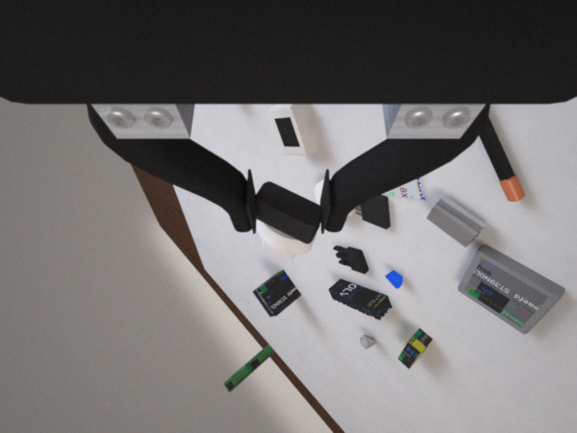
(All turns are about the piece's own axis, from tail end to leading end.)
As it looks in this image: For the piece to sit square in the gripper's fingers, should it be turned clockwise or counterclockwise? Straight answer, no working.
Counterclockwise

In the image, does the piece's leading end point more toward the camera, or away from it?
Away

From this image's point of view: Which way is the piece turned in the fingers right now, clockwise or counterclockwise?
Clockwise

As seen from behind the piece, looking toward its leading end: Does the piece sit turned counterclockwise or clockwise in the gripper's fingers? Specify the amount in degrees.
27 degrees clockwise
